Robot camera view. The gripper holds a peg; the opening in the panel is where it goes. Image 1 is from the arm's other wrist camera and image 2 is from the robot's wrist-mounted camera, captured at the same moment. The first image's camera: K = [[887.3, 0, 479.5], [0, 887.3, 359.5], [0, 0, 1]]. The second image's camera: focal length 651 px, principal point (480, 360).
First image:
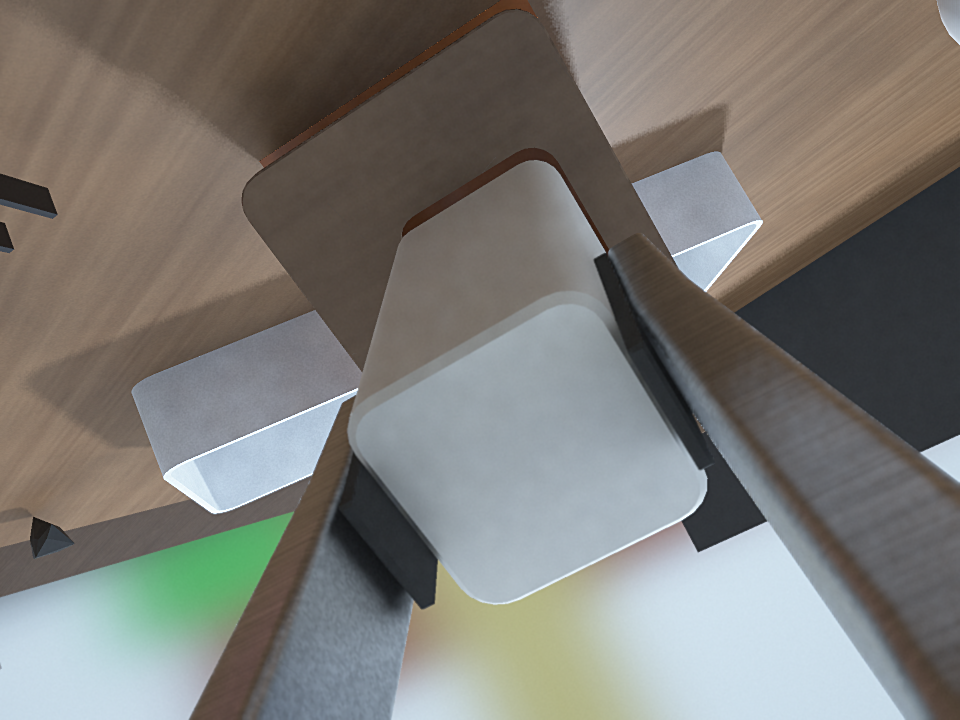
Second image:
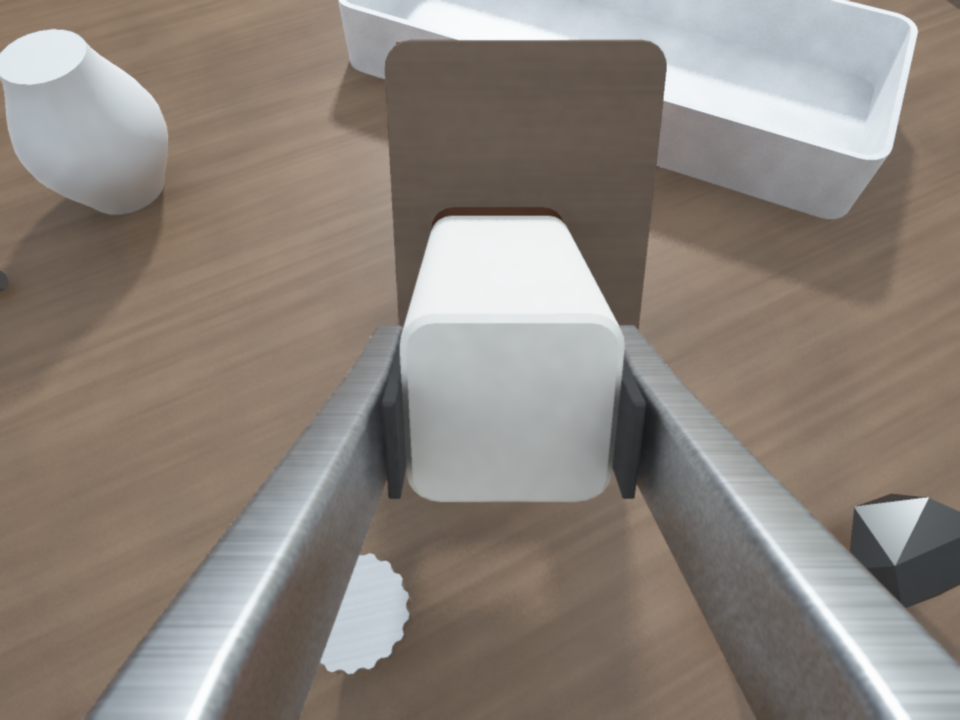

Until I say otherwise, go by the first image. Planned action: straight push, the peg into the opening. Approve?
Yes. It's lined up and straight, so slide it straight in.
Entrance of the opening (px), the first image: (511, 258)
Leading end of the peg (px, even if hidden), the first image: (511, 272)
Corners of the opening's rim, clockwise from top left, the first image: (389, 231), (542, 135), (629, 284), (482, 367)
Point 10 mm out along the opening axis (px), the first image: (512, 273)
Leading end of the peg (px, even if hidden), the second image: (499, 282)
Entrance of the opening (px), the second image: (497, 272)
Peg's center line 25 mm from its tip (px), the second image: (501, 313)
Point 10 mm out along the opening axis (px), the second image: (498, 283)
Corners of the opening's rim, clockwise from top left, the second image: (430, 207), (565, 207), (559, 332), (434, 332)
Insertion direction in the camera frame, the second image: [0.00, -0.42, 0.91]
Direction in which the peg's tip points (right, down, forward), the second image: [0.00, -0.42, 0.91]
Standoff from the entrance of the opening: 9 mm
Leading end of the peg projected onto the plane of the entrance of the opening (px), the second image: (498, 272)
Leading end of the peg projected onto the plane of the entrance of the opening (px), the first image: (510, 258)
